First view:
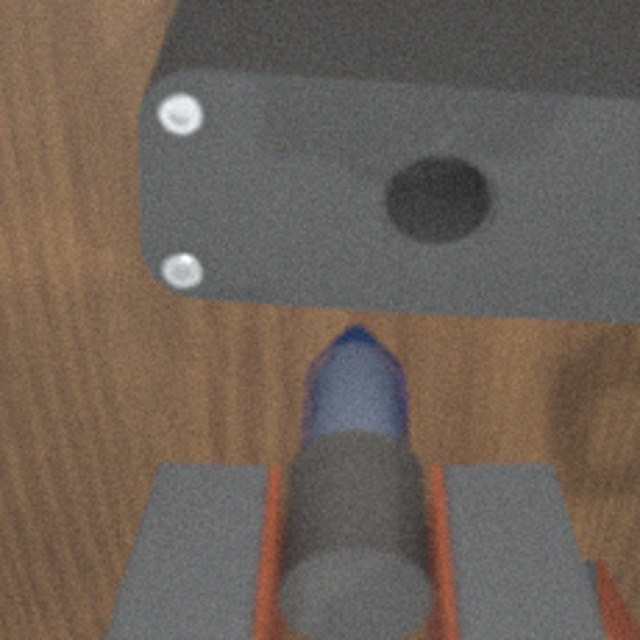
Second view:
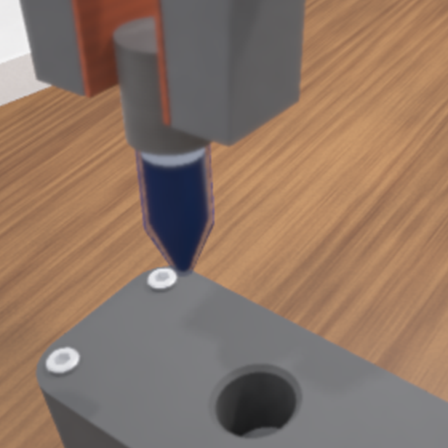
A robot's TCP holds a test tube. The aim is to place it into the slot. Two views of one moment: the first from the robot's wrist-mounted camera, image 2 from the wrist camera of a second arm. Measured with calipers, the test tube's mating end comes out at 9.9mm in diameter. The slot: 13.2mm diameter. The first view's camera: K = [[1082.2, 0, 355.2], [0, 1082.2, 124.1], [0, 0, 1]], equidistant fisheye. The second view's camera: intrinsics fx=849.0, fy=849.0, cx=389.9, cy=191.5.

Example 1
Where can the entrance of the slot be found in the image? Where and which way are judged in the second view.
(255, 400)
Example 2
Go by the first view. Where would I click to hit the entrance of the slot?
(438, 206)
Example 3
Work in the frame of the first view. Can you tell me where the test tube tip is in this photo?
(355, 333)
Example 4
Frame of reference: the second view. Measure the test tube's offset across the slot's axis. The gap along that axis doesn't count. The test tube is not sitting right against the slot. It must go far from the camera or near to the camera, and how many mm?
Near to the camera, by 7 mm.
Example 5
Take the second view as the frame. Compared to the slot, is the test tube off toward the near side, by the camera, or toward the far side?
Toward the far side, 7 mm.
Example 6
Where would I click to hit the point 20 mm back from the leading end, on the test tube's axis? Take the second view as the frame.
(173, 155)
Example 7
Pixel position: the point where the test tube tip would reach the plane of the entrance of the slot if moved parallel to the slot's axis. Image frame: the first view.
(355, 205)
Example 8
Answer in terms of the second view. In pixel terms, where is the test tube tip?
(183, 271)
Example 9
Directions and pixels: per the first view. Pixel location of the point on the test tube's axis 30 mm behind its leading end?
(355, 532)
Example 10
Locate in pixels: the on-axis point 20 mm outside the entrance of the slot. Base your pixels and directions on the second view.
(242, 315)
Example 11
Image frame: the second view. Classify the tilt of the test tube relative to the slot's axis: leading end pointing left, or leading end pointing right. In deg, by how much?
Left, 5°
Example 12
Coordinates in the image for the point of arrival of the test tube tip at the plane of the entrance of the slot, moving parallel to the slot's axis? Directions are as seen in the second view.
(205, 375)
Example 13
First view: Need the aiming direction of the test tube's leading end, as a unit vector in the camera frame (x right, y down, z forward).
[0.00, -0.39, 0.92]
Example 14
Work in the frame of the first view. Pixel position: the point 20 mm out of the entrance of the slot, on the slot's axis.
(450, 309)
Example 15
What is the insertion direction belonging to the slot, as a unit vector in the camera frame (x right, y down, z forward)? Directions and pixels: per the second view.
[0.00, 0.78, 0.63]
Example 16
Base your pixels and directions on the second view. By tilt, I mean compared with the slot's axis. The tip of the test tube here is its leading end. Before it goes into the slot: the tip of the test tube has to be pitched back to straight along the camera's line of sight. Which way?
Away from the lens
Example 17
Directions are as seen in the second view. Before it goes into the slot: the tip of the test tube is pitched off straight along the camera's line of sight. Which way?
Toward the lens
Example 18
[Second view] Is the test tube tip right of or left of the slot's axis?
Left
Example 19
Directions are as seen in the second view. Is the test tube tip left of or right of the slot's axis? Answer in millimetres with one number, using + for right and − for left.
-7
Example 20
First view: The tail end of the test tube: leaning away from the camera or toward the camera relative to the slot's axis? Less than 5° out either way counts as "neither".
Toward
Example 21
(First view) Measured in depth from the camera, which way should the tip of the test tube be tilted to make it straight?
Toward the camera
